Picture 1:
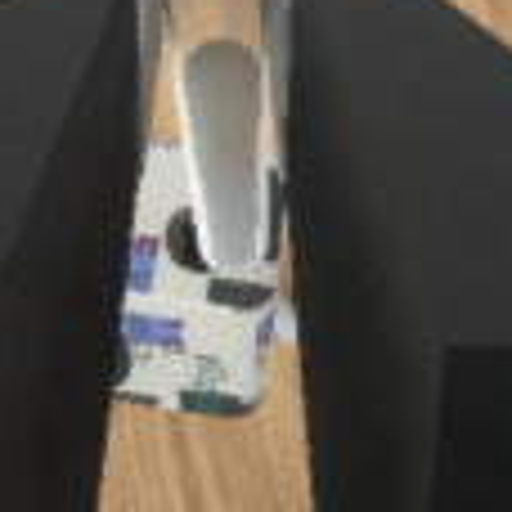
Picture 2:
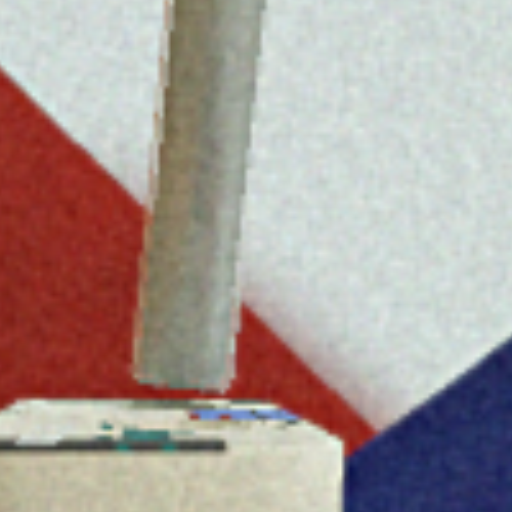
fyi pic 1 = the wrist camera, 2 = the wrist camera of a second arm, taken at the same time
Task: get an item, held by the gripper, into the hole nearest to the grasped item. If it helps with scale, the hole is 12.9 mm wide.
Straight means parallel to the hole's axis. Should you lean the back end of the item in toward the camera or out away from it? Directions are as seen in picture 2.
away
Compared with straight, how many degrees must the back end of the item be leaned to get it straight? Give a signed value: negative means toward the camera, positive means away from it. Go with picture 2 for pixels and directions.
+2.2°
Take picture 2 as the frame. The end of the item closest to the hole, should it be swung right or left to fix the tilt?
It should be swung right.
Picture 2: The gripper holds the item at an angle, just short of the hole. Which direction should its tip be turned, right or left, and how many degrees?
Right, 5.5 degrees
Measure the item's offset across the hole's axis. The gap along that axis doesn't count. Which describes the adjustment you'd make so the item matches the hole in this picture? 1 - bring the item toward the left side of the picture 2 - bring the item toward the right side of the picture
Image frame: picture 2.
1
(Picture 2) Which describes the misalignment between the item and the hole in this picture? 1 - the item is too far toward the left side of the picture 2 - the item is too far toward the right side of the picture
2
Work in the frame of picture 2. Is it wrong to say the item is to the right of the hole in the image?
No
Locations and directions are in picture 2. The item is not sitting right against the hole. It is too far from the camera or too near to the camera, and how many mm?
Too far from the camera, by 5.6 mm.
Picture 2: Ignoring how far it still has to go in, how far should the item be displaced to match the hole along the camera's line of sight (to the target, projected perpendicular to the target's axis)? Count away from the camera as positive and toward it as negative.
-5.6 mm
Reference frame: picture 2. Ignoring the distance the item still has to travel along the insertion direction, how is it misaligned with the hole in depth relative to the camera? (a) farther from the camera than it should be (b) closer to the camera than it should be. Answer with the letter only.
a
